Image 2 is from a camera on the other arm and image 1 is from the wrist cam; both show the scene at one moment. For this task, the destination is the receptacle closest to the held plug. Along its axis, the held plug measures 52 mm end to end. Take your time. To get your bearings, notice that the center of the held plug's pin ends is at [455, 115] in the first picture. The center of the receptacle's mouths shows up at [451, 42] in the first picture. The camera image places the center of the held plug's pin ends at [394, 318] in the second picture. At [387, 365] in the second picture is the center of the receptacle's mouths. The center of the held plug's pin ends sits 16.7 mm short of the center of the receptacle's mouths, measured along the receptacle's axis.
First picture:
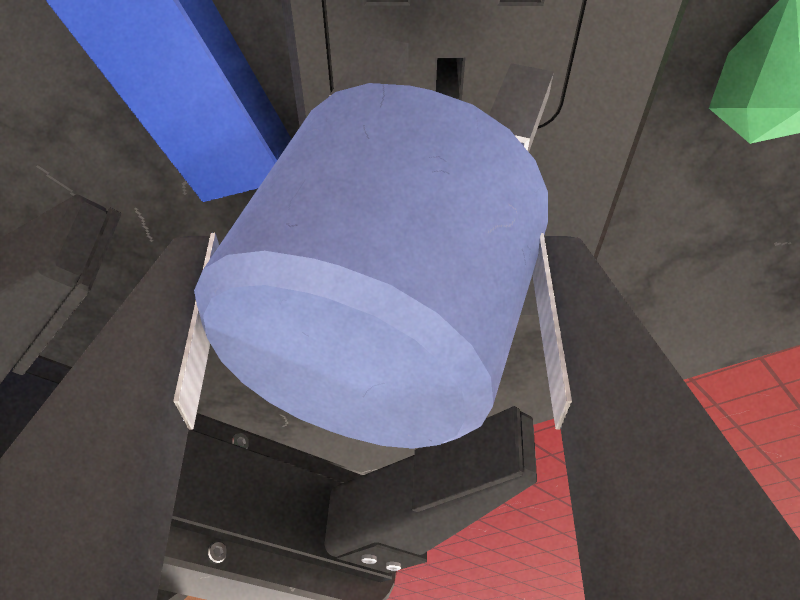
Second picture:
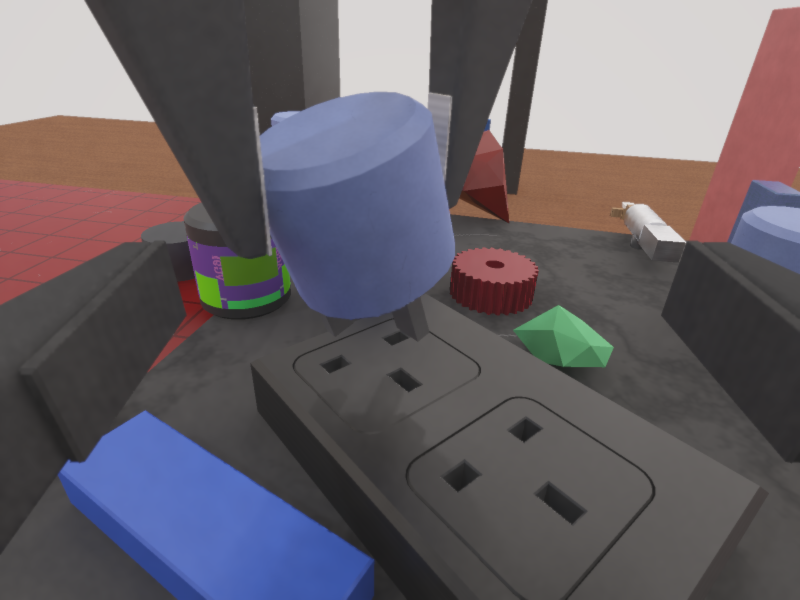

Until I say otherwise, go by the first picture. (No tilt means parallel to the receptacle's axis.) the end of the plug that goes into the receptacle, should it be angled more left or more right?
left
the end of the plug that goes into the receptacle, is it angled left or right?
right
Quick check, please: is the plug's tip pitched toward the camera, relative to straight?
No
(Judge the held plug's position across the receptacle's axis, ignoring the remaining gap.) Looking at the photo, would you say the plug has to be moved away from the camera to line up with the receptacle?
No
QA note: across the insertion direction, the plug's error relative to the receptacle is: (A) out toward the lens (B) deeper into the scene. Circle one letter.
B
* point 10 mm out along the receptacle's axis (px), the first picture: [453, 77]
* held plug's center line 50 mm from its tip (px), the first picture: [336, 364]
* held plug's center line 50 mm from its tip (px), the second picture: [334, 135]
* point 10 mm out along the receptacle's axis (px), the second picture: [388, 336]
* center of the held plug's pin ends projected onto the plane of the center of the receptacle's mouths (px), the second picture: [392, 369]
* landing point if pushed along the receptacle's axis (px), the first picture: [450, 54]
